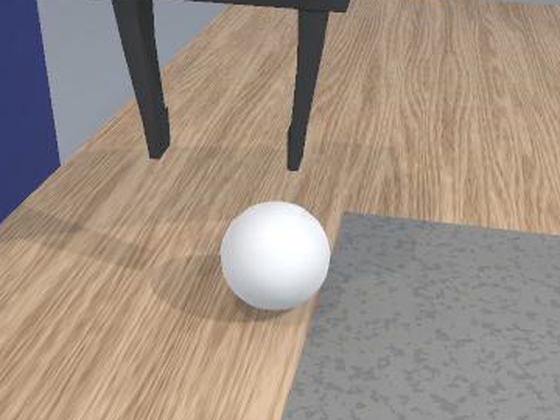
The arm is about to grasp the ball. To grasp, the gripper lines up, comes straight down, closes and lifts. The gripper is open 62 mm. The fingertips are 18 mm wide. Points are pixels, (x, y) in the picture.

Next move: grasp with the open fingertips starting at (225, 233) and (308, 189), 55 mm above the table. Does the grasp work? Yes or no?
No
